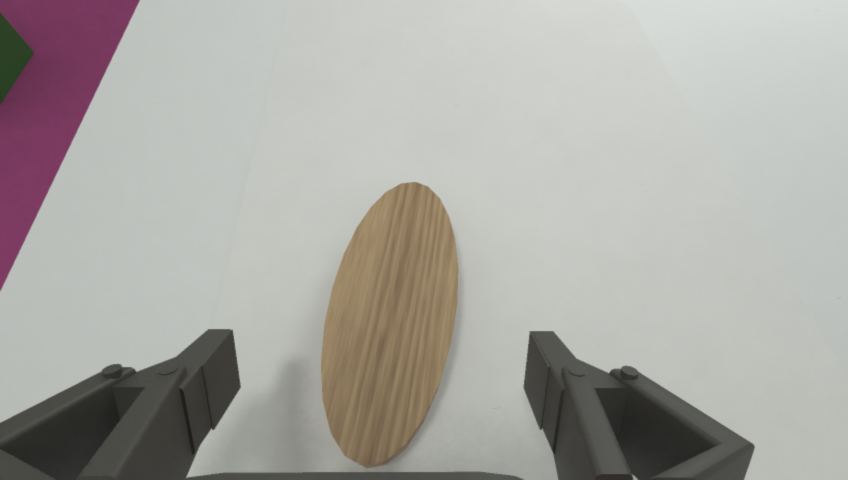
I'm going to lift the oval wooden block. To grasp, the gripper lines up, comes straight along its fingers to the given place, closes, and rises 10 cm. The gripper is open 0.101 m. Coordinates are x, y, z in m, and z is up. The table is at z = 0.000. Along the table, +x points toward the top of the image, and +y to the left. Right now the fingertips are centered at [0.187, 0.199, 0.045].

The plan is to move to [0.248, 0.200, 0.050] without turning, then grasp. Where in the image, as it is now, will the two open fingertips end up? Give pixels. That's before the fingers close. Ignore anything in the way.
[267, 208] and [509, 211]

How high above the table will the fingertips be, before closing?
0.050 m

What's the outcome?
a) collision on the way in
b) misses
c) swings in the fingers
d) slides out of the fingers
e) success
b

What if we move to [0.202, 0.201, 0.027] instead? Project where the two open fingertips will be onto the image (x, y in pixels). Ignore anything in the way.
[259, 334] and [508, 335]
